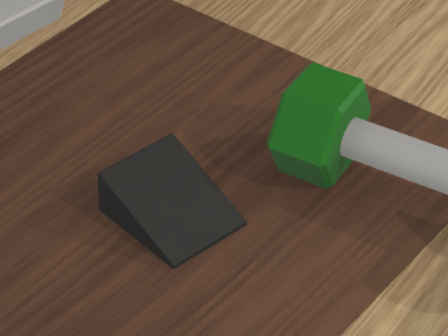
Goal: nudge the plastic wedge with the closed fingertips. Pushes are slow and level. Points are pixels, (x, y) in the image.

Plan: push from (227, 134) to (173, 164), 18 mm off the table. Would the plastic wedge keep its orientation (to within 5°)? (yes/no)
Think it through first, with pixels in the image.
In the image, it goes mostly left.
The center of mass is at (162, 197). Projected to the push's height, it's at (162, 186).
The push's line passes above the center of mass.
Pushing left, above the center of mass, turns it counterclockwise.
Answer: no
